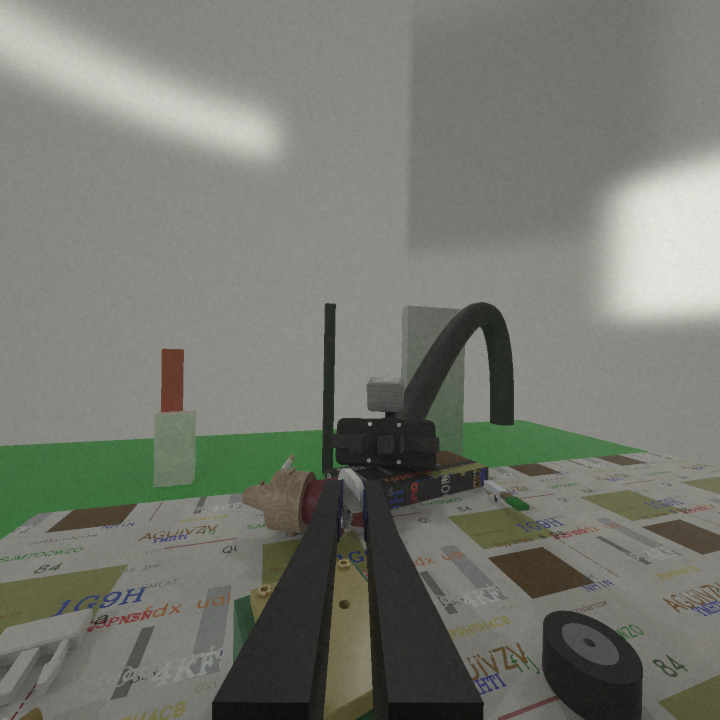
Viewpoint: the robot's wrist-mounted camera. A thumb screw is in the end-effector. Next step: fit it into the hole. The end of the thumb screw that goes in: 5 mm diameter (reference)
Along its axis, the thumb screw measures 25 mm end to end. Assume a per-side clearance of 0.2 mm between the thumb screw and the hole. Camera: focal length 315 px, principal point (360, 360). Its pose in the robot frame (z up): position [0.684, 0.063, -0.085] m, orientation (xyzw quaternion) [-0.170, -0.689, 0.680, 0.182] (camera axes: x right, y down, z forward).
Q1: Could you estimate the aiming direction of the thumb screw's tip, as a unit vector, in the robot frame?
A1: [0.03, -0.17, -0.98]
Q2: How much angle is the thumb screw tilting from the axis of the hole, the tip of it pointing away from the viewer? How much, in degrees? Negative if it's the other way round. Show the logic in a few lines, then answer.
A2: Tip at (345, 525)
20 mm back along its center line: (351, 484)
If it were straight, that would be at (346, 481)
The difference has a component of 2.5 px toward the viewer
At about 0.9 px/mm, that's 2.5 / 0.9 = 2.8 mm
Its upper end leans asin(2.8 / 20) = 8° that way, so its tip points away from the viewer
=> 8
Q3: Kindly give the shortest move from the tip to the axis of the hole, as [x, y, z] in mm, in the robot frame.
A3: [-2.0, -4.0, 0.0]
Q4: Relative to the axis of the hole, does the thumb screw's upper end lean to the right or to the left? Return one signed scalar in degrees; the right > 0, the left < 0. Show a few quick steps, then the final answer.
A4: Tip at (345, 525)
20 mm back along its center line: (351, 484)
If it were straight, that would be at (346, 481)
The difference has a component of 4.6 px to the right
At about 2.26 px/mm, that's 4.6 / 2.26 = 2.0 mm
Its upper end leans asin(2.0 / 20) = 6° that way, so its tip points to the left
=> 6
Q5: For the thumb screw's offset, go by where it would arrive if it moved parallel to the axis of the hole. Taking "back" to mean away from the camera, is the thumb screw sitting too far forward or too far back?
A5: too far forward
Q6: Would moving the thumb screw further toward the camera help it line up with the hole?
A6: No
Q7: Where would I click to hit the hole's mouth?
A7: (344, 604)
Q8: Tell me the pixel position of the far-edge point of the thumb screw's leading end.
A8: (346, 522)
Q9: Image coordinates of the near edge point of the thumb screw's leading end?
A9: (345, 529)
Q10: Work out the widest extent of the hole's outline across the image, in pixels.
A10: 12 px
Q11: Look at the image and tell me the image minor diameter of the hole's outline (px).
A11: 9 px
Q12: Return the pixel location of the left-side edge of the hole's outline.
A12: (338, 604)
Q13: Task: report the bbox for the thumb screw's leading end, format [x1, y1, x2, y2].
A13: [340, 522, 351, 529]
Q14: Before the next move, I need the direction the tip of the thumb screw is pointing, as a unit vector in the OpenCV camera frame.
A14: [-0.12, 0.98, 0.14]
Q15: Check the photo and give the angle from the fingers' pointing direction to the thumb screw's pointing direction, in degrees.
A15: 83°
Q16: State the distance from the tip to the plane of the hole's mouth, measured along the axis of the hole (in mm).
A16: 38.8 mm
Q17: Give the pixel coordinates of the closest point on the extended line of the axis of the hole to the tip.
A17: (346, 520)
